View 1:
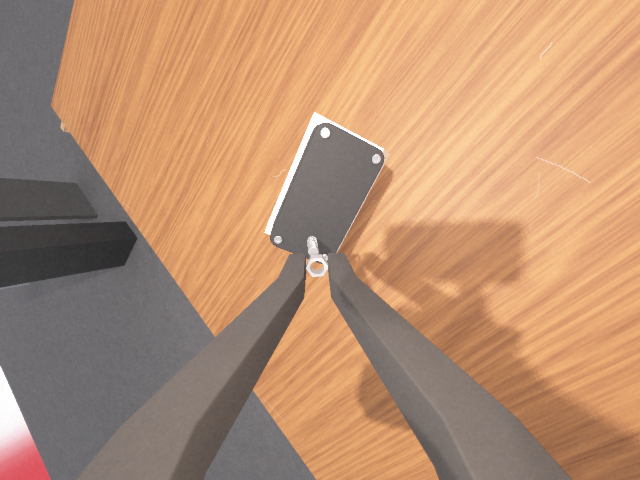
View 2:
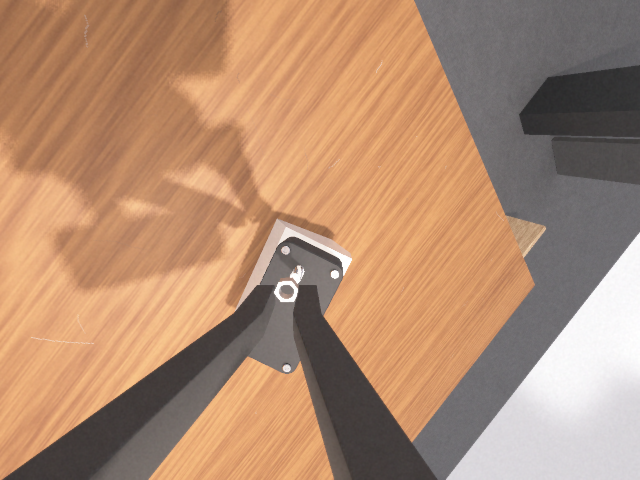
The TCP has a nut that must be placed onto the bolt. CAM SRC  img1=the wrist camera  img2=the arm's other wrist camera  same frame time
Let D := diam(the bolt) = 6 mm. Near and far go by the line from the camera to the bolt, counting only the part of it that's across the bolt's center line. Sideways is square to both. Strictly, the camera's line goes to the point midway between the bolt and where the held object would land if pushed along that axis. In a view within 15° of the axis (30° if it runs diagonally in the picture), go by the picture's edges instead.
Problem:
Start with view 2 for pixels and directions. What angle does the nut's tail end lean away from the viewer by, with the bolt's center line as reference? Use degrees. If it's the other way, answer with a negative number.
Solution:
2

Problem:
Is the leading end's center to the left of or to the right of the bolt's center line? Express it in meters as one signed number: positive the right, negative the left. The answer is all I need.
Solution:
-0.0010

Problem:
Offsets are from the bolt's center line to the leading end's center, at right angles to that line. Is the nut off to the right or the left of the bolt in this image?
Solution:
The left
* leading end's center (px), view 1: (317, 263)
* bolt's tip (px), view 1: (313, 252)
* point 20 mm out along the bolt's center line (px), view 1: (315, 269)
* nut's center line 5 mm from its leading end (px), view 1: (317, 267)
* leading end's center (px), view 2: (287, 287)
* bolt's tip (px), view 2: (294, 278)
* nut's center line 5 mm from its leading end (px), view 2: (286, 291)
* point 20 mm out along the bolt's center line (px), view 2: (287, 291)
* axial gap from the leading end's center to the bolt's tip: 0.0135 m
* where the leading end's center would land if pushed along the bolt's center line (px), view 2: (292, 278)
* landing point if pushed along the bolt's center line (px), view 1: (315, 252)
